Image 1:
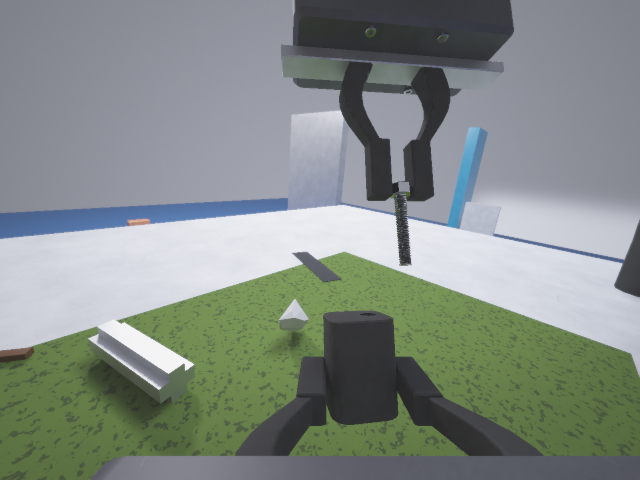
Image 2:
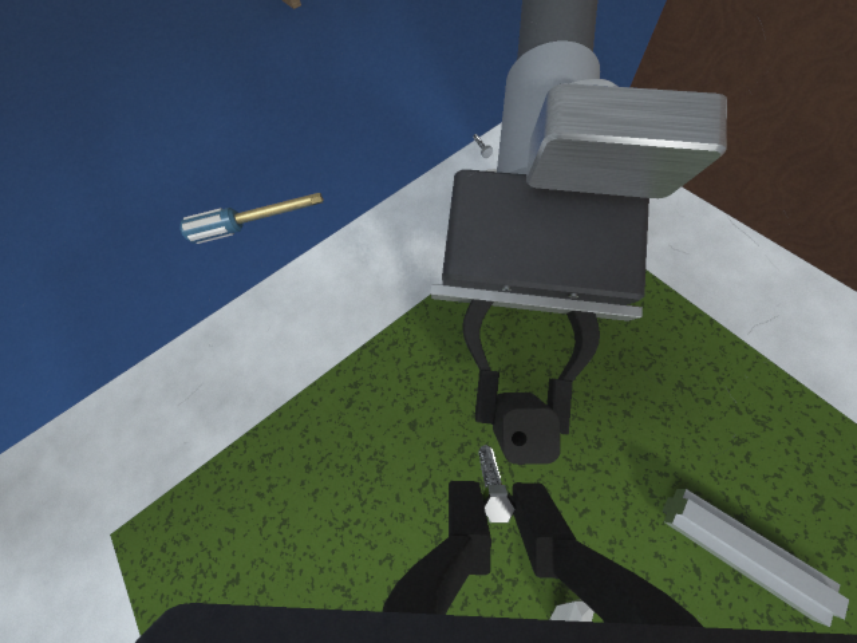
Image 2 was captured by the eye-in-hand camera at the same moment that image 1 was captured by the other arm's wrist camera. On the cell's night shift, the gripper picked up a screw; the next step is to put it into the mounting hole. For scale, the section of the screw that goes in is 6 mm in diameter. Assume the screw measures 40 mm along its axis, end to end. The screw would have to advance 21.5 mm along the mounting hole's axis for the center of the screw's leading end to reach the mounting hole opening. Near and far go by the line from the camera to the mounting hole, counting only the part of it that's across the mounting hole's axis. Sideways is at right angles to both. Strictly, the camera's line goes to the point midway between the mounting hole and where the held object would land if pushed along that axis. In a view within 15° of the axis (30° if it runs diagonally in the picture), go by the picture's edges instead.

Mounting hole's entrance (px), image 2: (519,438)
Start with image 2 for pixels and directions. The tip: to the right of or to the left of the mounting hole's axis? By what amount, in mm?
Left, 16 mm
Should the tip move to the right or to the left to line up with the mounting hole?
Right
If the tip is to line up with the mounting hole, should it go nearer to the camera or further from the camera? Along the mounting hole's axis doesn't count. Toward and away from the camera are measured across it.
Further
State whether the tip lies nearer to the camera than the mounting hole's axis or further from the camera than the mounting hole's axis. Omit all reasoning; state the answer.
Nearer
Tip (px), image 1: (405,265)
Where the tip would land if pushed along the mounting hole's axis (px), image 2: (480,435)
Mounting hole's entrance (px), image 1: (367,314)
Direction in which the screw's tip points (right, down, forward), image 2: [0.06, -0.07, 1.00]
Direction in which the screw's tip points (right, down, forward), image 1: [0.02, 0.98, -0.19]
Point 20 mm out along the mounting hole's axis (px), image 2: (529,454)
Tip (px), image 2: (485,451)
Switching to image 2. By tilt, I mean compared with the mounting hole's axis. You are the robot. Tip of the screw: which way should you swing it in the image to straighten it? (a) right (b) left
b
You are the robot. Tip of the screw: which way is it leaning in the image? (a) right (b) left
a
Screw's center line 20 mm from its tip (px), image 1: (402,223)
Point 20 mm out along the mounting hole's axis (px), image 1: (366,269)
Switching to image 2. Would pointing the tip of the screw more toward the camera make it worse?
Yes
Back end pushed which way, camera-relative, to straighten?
Toward the camera.
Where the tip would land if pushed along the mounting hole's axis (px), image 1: (408,313)
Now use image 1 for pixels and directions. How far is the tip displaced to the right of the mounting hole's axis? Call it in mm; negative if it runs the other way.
18
